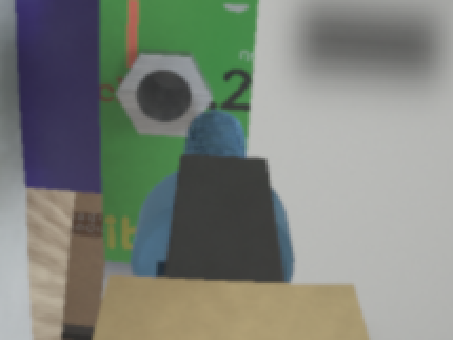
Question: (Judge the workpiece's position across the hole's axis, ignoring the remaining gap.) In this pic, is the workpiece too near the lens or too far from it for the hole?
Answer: Too far

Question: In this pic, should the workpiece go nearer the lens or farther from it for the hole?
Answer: Nearer

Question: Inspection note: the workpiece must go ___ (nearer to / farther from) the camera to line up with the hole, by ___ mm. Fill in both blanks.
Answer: Nearer to, 1 mm

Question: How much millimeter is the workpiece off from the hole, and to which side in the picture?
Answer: 16 mm to the right

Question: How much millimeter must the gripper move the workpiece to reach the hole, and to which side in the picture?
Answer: 16 mm to the left
